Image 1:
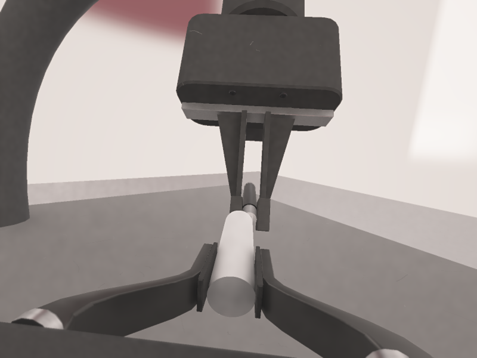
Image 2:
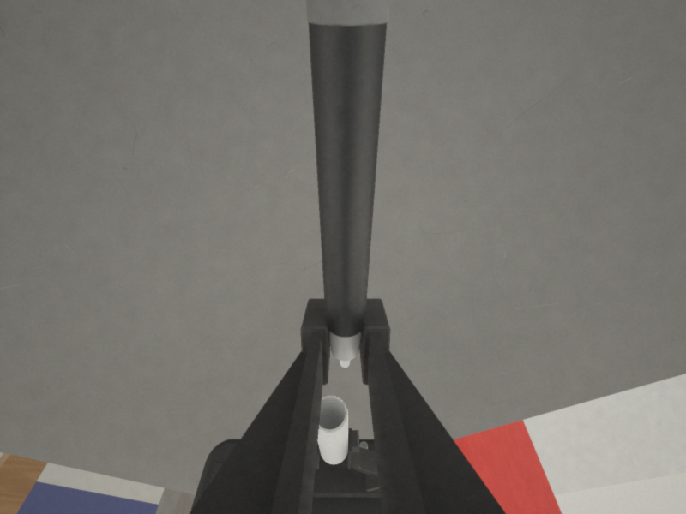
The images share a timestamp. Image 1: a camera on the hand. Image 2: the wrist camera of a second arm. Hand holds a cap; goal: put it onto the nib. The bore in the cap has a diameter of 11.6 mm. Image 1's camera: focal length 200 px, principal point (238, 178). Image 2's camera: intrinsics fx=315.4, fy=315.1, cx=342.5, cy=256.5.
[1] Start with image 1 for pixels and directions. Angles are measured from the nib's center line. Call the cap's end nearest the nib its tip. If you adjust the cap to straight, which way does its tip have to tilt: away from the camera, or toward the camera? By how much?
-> Away from the camera, 4 degrees
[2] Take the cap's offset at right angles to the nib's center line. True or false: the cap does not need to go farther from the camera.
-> False
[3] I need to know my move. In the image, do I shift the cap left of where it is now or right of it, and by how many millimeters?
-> Right of it, 5.6 mm
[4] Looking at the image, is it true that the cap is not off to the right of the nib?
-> Yes
